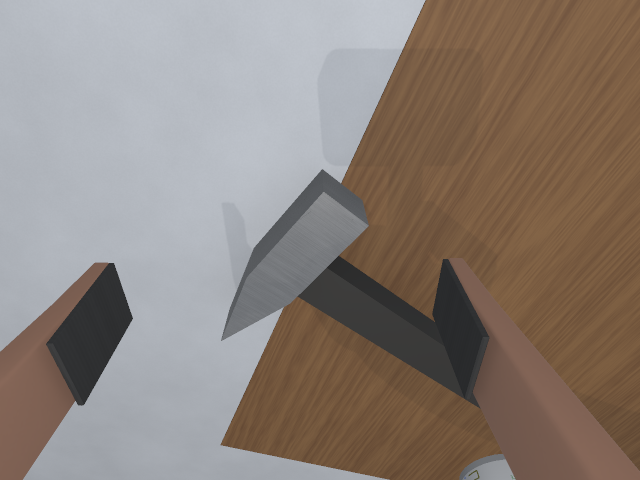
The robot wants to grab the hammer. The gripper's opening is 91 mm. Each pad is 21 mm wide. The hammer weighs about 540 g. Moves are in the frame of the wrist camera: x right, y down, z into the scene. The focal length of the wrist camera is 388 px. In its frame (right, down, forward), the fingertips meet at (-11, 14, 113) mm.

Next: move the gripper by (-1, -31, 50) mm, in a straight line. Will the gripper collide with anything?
No
